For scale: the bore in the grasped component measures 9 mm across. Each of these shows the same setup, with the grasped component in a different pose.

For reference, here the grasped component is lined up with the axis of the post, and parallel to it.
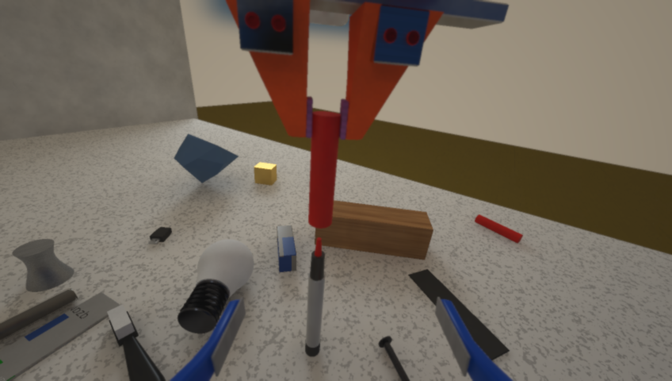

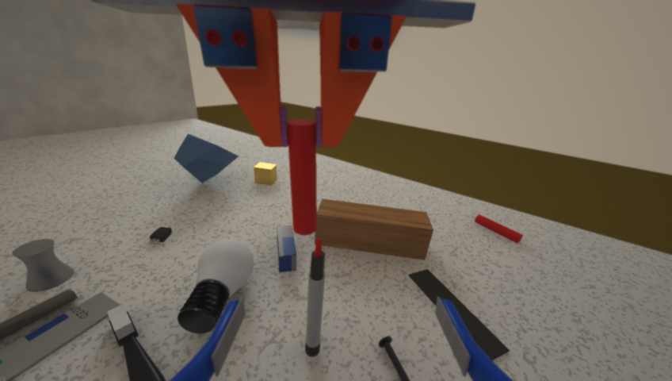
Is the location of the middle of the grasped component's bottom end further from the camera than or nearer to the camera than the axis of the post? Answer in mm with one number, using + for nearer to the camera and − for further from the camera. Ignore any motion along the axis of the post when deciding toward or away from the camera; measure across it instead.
0
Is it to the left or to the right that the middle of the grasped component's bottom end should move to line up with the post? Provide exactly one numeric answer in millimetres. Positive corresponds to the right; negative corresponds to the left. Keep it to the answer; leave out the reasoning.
8
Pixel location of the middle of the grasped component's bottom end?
(305, 228)

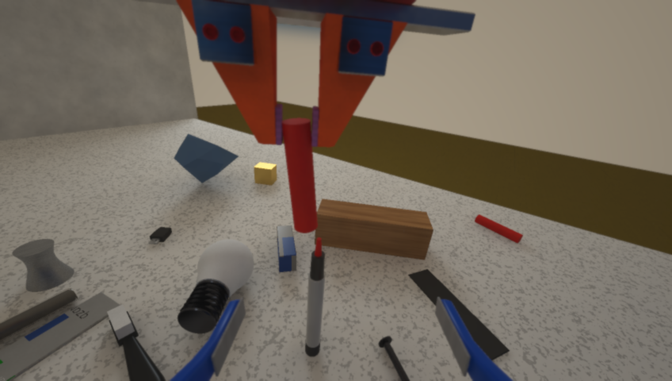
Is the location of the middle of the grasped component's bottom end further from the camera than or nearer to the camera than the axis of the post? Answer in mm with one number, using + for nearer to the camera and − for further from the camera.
-1
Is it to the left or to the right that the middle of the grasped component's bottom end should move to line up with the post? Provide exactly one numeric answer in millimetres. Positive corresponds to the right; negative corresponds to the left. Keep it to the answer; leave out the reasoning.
7
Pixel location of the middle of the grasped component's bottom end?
(306, 226)

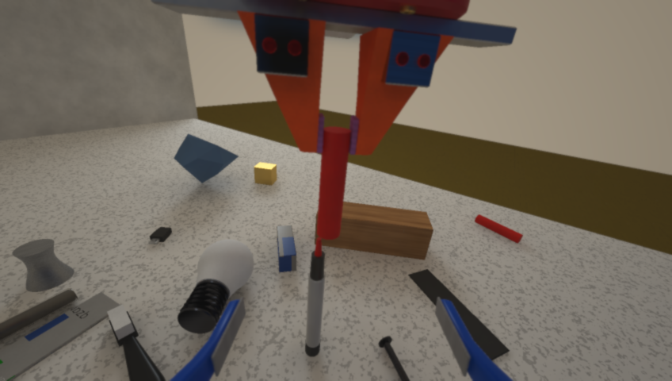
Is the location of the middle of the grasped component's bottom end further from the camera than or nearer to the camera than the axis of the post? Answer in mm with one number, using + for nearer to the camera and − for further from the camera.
0
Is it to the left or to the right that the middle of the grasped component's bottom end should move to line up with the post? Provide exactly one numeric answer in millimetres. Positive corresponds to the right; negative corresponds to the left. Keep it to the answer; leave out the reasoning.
-5
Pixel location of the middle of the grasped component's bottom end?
(328, 233)

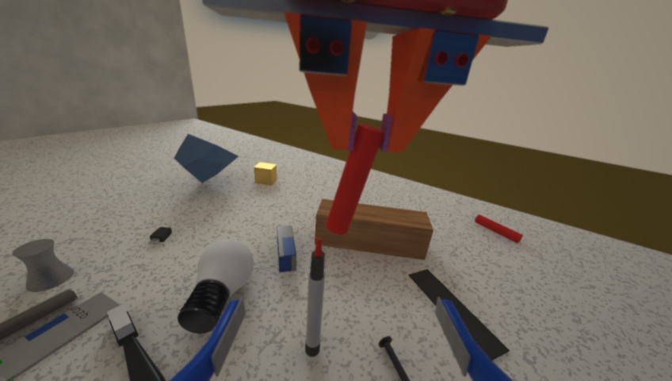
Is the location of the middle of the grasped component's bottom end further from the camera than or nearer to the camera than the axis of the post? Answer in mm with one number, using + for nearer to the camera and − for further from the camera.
-1
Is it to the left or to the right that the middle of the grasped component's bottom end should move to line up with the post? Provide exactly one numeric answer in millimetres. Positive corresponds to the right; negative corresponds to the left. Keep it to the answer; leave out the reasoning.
-9
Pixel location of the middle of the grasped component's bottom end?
(336, 228)

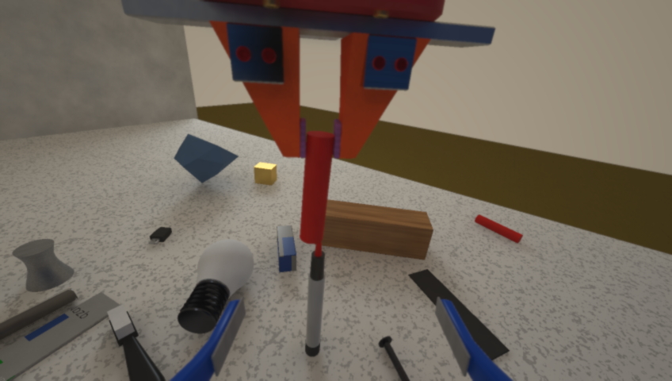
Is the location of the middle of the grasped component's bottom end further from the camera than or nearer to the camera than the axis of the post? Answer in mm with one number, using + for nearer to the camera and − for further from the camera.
2
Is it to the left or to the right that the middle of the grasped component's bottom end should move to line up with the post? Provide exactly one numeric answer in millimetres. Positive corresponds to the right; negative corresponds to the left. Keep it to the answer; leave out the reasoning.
4
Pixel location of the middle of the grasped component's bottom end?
(311, 237)
